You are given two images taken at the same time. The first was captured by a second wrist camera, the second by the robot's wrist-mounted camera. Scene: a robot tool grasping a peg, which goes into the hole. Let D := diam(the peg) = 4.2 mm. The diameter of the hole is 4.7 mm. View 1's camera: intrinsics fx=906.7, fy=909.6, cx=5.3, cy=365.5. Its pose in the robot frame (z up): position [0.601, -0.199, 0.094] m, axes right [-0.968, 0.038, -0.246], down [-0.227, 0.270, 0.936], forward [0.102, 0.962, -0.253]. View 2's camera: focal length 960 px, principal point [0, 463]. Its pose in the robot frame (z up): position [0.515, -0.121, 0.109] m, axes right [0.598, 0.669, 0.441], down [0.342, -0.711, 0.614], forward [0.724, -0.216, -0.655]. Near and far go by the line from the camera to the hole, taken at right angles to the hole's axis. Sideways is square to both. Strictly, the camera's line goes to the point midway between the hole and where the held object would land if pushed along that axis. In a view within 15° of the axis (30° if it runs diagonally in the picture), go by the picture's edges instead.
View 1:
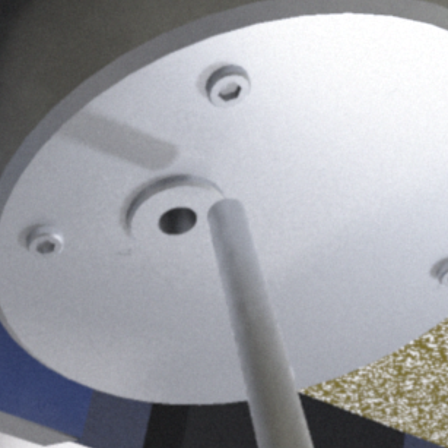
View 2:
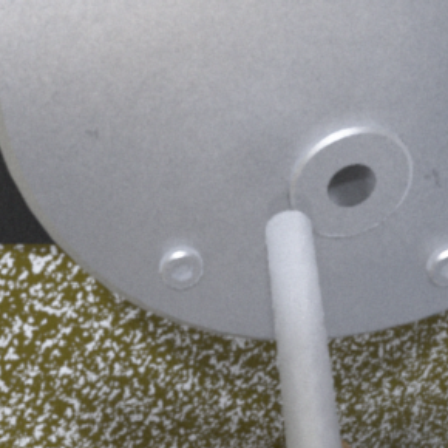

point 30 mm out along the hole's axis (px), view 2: [445, 374]
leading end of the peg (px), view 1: [226, 214]
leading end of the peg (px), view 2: [288, 228]
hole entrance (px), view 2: [351, 186]
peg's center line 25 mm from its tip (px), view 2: [312, 432]
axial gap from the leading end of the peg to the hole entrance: 5.6 mm
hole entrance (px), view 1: [177, 221]
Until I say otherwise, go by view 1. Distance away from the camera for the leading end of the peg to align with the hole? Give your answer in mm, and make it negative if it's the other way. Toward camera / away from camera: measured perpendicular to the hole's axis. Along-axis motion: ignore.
4.7
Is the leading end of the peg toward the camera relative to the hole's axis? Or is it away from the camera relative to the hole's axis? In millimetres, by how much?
toward, 4.7 mm
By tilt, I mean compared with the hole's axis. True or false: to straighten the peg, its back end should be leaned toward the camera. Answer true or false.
false
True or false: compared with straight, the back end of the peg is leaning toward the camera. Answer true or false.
true
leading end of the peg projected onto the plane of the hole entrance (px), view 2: [277, 199]
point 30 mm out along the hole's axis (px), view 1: [228, 434]
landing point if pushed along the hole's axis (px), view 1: [216, 180]
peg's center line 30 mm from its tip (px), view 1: [276, 411]
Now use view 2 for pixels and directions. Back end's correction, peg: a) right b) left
a
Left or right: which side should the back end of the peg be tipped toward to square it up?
Right
